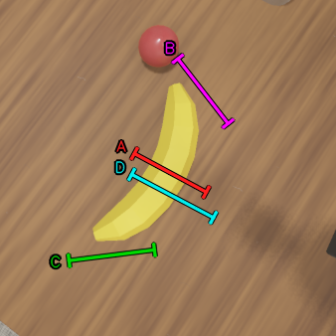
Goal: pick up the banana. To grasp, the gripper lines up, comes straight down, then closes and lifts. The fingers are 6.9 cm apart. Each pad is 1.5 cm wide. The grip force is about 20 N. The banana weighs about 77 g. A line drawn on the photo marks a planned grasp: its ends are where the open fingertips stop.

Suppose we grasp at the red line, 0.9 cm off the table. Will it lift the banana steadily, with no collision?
Yes
